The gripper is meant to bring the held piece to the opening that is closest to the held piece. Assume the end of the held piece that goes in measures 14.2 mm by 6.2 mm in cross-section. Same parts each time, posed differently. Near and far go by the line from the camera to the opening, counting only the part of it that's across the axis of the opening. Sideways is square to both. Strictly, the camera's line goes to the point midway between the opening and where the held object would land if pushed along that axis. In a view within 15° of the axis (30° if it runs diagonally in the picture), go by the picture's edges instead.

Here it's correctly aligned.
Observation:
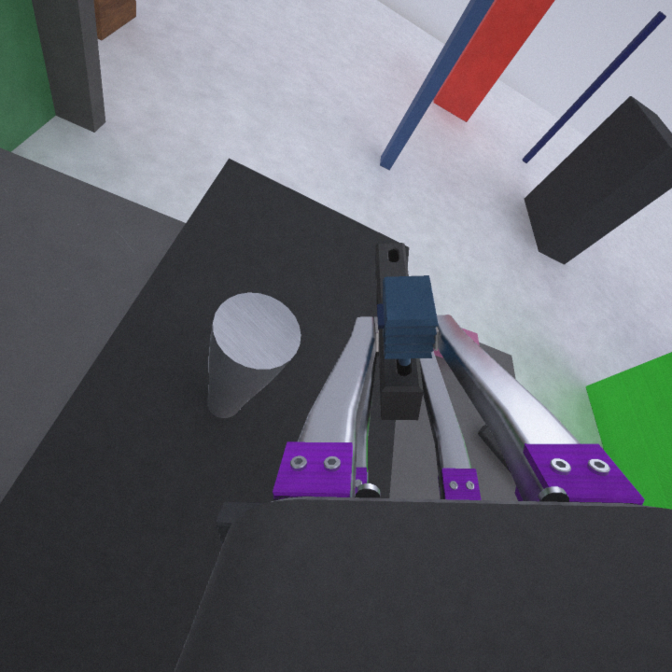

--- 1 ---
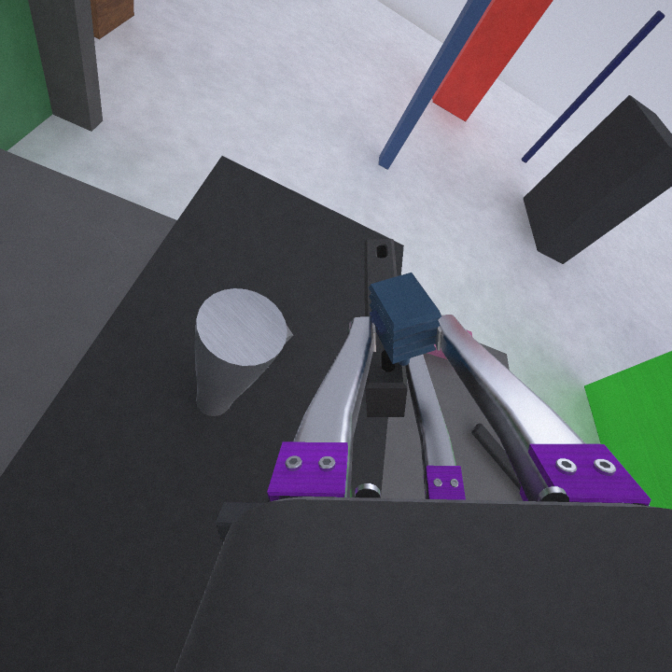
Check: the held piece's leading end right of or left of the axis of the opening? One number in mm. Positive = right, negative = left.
+6.6

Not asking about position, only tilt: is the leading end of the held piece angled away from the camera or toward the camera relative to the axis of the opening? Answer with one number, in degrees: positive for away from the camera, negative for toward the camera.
0

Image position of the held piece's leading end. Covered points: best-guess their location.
[400, 355]

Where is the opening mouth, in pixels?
[388, 359]

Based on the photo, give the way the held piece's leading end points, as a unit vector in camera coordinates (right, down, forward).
[0.11, 0.64, 0.76]

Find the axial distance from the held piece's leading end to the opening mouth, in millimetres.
2.9 mm

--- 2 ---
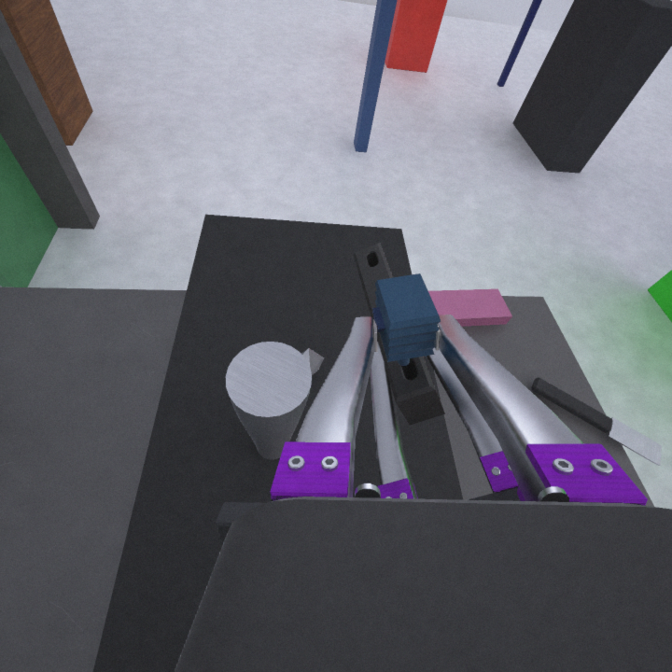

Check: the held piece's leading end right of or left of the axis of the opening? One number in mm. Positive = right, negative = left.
-0.6

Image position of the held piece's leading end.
[401, 355]

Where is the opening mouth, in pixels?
[408, 367]

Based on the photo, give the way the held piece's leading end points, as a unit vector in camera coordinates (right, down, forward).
[0.09, 0.64, 0.76]

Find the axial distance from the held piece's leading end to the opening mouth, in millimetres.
9.0 mm

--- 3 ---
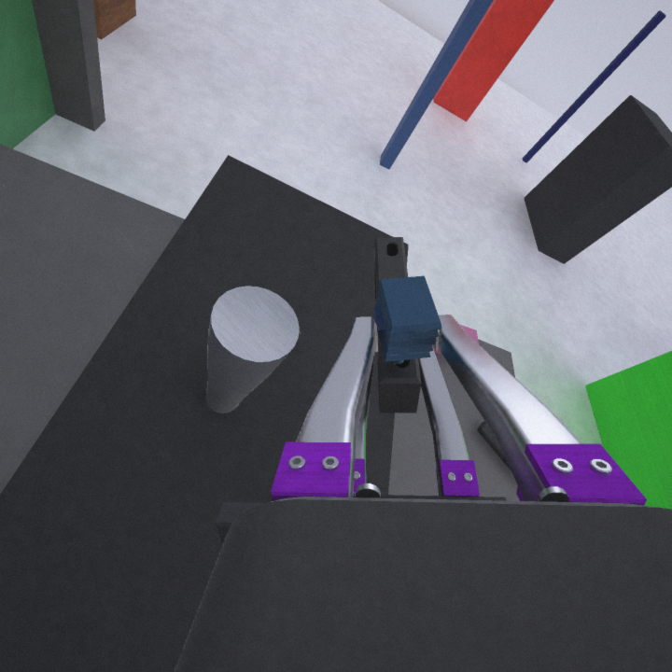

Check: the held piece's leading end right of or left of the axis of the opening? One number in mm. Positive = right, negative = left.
-2.7

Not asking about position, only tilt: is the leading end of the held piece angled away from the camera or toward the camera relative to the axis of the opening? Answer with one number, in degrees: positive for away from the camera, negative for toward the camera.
+4

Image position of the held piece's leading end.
[396, 353]

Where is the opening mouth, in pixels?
[401, 355]

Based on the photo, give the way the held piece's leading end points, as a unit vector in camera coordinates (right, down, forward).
[0.00, 0.58, 0.82]

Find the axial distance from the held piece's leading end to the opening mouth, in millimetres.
4.2 mm

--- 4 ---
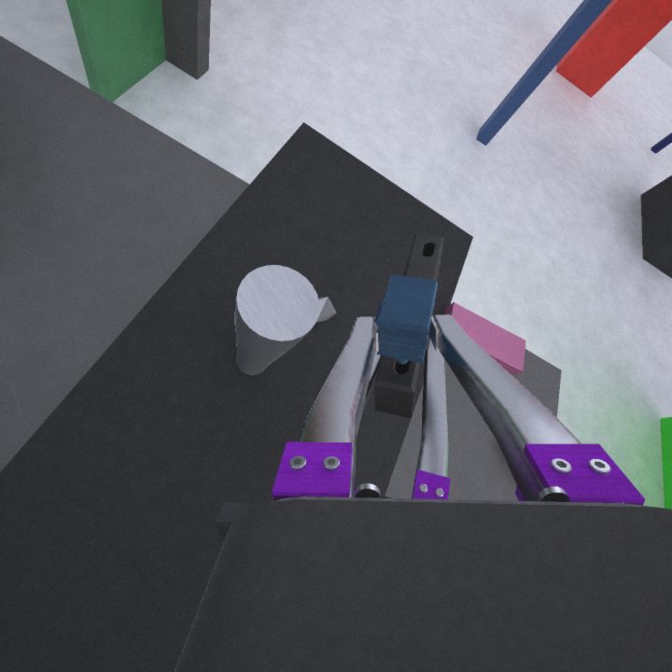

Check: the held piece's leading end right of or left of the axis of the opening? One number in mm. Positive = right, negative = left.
+0.2

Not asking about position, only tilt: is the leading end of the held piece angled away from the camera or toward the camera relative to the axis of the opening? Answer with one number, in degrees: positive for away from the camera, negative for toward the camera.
0

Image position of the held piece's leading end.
[403, 353]

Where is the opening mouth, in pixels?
[402, 361]

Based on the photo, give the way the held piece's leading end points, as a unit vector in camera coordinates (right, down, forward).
[0.10, 0.59, 0.80]

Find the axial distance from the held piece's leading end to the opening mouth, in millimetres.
7.7 mm

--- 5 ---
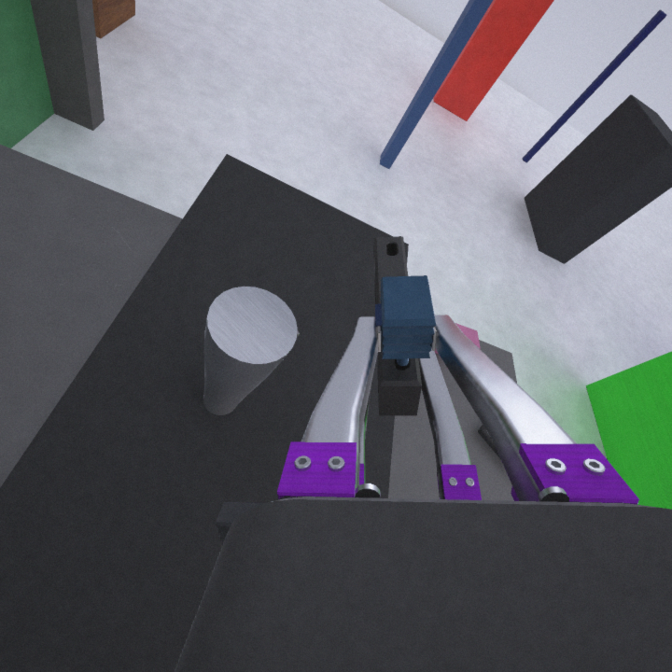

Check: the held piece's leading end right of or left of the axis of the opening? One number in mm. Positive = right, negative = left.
+0.2

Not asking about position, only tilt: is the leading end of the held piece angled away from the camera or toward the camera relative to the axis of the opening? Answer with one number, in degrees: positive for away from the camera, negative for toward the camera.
0

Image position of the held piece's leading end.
[401, 355]

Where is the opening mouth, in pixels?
[401, 357]

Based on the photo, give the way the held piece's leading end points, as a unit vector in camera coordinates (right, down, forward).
[0.09, 0.64, 0.76]

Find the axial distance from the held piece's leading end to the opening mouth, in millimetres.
1.4 mm

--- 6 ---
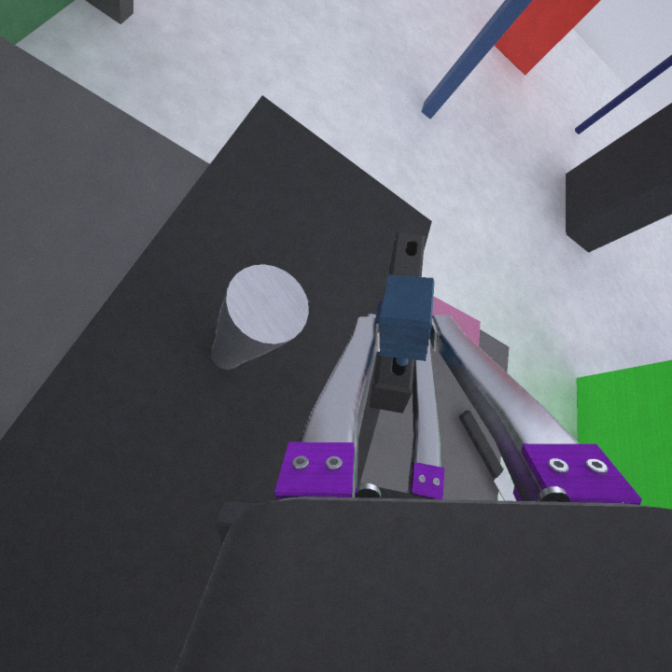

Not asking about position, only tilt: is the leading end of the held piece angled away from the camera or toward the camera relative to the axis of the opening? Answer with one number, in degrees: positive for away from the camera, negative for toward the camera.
-6

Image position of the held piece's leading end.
[402, 355]

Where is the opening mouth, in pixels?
[398, 363]

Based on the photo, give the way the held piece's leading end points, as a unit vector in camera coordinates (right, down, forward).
[0.09, 0.64, 0.76]

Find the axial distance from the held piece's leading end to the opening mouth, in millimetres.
18.6 mm

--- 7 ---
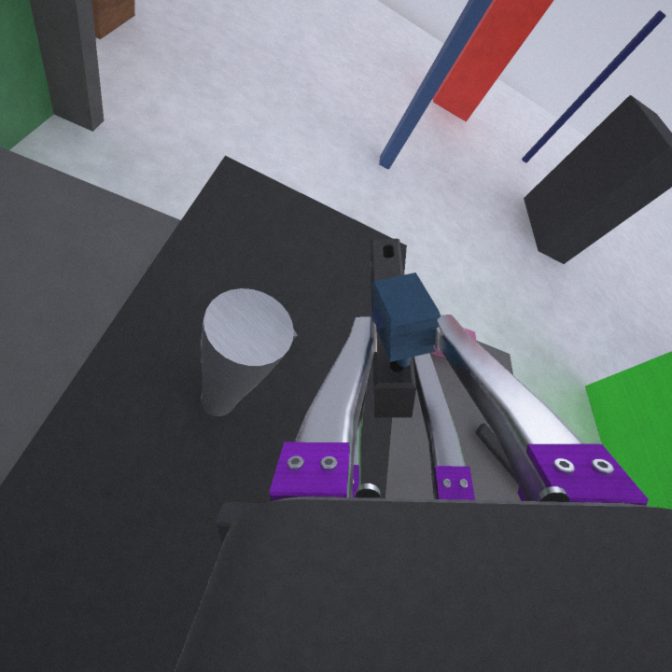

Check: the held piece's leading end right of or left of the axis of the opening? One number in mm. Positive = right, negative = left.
+2.5

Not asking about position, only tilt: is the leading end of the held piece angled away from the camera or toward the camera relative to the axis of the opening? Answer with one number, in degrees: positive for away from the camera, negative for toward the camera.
-3

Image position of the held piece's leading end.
[401, 357]

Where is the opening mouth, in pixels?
[396, 359]

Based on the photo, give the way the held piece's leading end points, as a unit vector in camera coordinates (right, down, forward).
[0.10, 0.68, 0.72]

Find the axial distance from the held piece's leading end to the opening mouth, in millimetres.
3.2 mm
